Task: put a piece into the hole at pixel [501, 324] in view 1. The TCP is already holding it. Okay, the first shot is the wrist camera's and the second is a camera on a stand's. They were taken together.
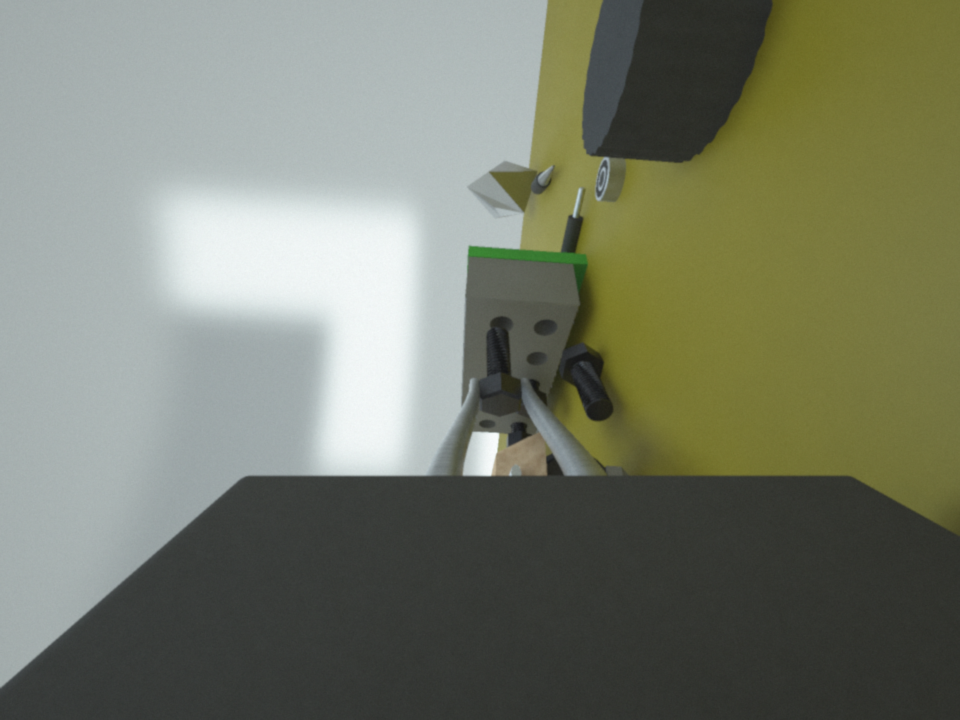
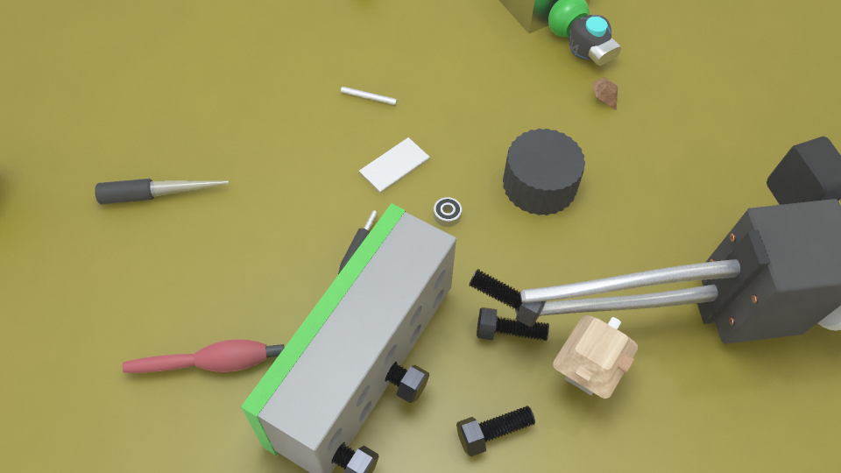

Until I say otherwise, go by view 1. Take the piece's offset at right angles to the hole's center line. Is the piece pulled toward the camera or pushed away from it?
pulled
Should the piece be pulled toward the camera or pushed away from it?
pushed
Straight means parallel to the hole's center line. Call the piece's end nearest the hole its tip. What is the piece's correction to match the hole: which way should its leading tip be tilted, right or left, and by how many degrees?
Right, 2 degrees
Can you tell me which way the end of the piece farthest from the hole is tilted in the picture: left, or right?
Right
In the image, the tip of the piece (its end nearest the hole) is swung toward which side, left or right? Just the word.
left
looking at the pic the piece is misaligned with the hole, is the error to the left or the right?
to the left
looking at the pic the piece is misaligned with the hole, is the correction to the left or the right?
to the right
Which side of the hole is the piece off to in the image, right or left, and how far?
Left, 2 mm
